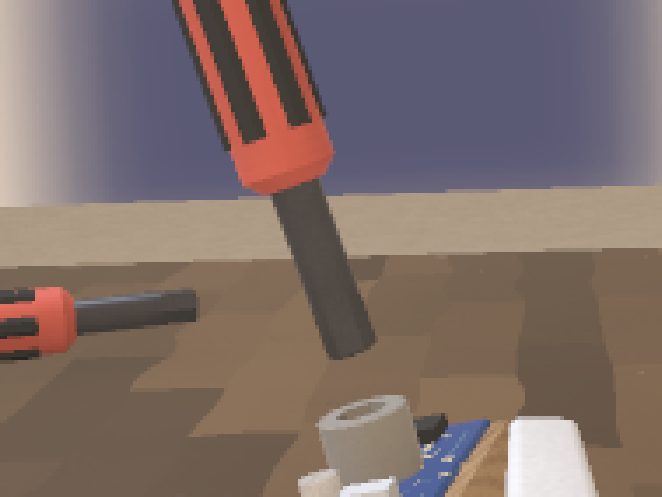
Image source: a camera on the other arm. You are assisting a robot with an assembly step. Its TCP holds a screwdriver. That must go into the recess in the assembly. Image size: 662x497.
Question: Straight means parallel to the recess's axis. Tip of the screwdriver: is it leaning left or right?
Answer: Right.
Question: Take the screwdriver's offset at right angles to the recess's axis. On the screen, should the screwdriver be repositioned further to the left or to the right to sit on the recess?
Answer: It should be repositioned further to the left.
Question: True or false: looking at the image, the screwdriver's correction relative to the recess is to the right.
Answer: False
